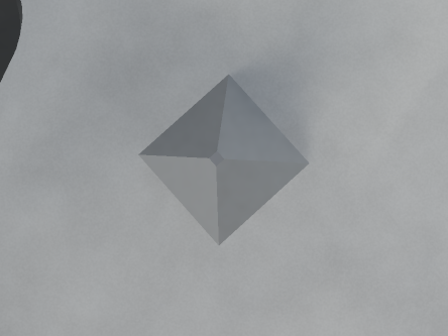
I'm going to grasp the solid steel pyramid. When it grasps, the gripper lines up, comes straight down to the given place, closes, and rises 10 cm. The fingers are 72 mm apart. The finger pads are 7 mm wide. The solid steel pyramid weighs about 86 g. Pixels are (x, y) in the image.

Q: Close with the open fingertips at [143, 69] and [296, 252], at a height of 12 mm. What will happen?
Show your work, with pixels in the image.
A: Way in: clear.
The fingers overlap it by 8 mm from their tips.
They meet a corner or a slope.
That's too steep for friction to hold.
Answer: It slips out of the fingers as they lift.
